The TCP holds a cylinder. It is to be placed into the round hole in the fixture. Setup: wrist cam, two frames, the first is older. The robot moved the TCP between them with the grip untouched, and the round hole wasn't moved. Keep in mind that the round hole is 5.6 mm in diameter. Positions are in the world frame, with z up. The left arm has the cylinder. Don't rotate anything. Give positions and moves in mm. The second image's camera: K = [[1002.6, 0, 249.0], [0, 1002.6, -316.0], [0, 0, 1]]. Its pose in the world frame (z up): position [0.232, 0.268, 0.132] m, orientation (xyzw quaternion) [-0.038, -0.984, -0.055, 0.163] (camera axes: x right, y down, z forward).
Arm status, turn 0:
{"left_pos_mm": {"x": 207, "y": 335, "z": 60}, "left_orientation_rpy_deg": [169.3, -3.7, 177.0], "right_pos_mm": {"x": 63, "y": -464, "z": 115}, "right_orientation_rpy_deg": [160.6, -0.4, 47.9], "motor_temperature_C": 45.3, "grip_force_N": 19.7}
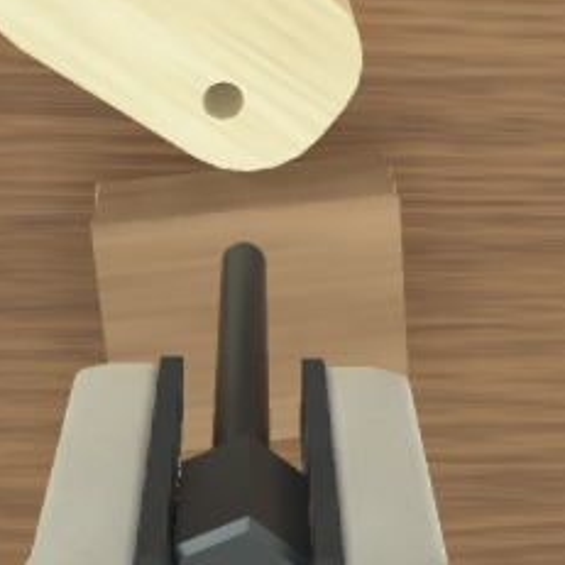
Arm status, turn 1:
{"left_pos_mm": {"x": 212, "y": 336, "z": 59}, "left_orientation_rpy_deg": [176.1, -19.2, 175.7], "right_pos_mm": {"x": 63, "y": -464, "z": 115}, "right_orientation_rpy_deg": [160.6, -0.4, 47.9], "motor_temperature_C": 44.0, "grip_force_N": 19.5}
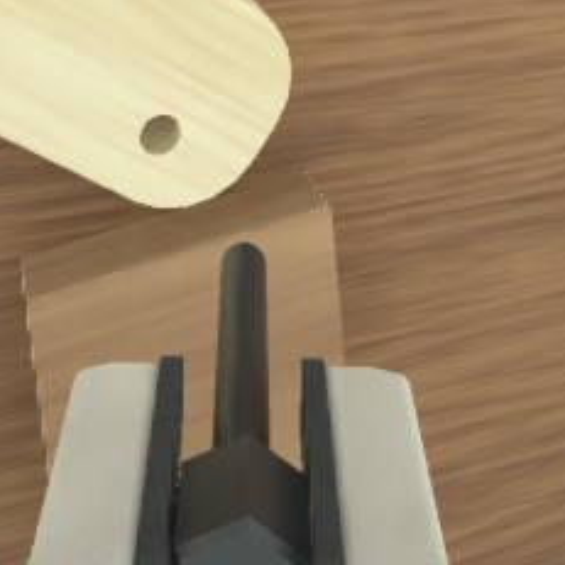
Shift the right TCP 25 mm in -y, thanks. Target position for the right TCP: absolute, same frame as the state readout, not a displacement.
{"x": 63, "y": -489, "z": 115}
